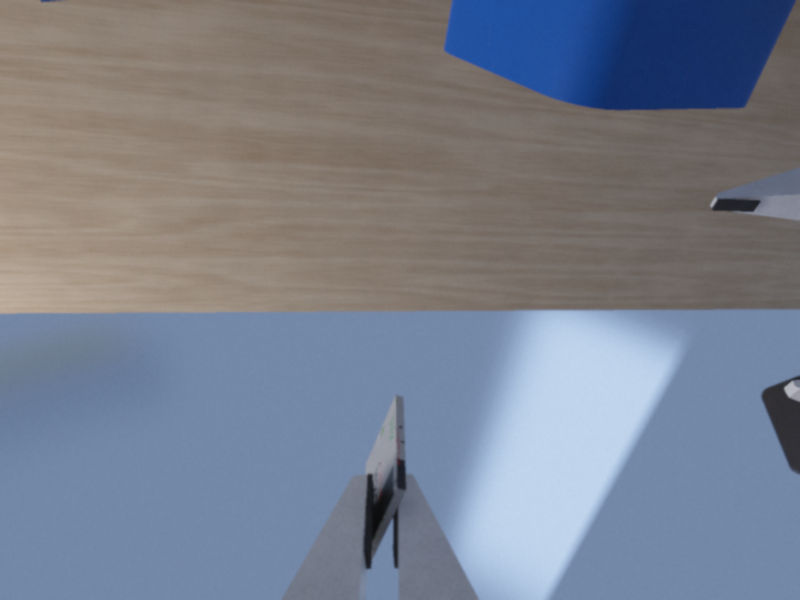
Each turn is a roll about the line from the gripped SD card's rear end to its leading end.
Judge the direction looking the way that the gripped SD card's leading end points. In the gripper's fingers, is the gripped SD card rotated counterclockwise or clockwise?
Clockwise

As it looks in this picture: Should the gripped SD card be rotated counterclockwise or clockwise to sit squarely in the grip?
Counterclockwise
